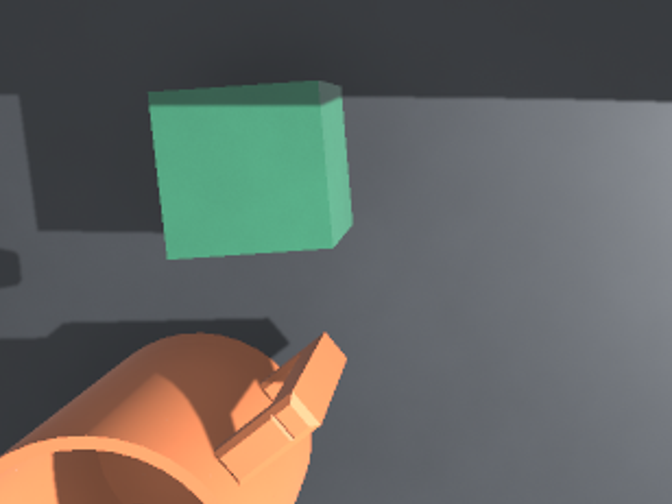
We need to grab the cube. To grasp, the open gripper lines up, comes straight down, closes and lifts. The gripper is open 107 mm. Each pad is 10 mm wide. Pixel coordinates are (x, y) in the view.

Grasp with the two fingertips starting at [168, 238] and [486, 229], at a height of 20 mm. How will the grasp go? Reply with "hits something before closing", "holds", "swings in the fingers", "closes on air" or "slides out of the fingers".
slides out of the fingers
